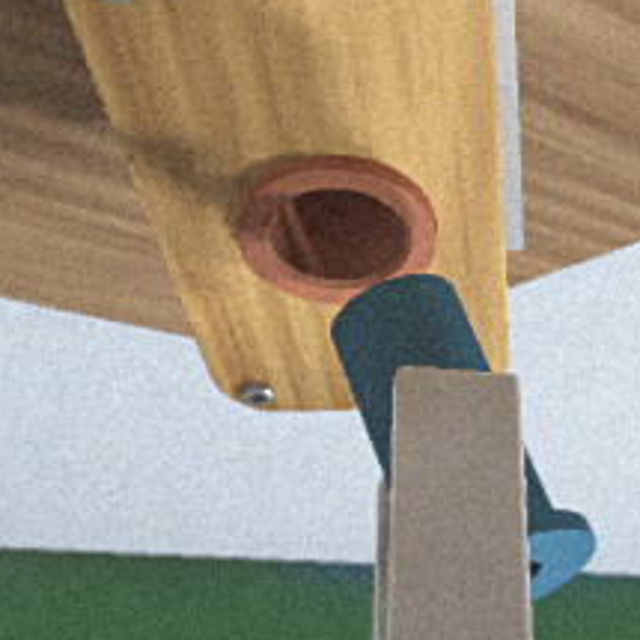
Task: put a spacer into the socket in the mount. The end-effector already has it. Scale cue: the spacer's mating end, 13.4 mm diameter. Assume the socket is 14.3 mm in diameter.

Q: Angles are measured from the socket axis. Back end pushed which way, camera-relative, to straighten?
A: Toward the camera.

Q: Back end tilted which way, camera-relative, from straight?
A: Away from the camera.

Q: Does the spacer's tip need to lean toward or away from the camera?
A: It needs to lean away from the camera.

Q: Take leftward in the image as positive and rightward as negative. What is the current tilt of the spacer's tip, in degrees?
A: 20°

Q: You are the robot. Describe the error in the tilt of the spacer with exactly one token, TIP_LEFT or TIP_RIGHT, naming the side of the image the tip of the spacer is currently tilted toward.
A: TIP_LEFT

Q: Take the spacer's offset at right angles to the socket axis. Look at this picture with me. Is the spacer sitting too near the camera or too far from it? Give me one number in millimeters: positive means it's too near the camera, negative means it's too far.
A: -1 mm

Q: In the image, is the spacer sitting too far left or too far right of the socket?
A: Right

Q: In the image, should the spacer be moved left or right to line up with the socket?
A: Left
